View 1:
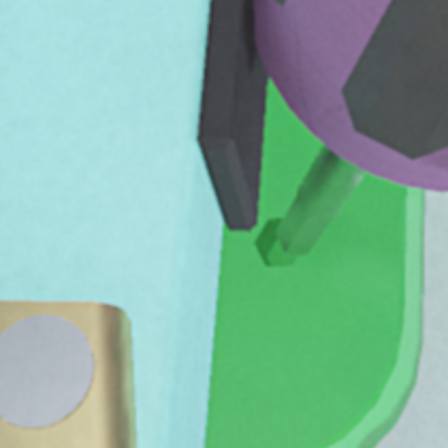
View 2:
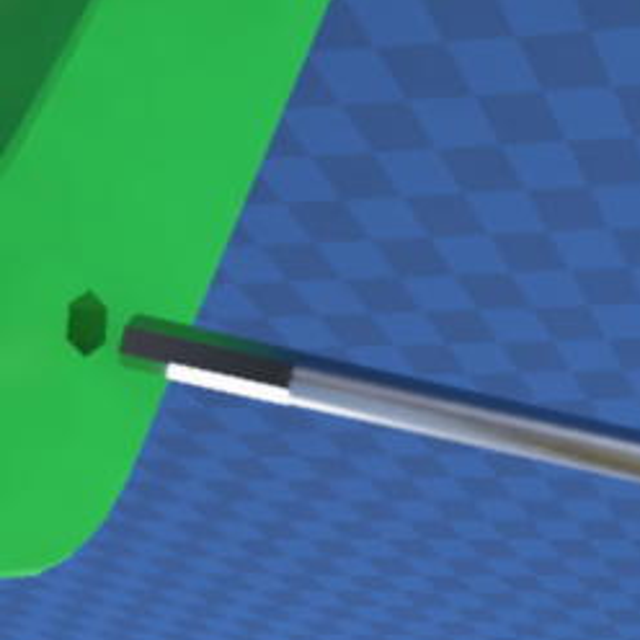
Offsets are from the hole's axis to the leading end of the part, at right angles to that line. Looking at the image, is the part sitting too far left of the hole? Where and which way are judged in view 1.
No

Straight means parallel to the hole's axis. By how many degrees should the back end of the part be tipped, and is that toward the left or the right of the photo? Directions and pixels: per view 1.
23°, toward the left.

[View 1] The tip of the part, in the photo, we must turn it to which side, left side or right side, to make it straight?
right
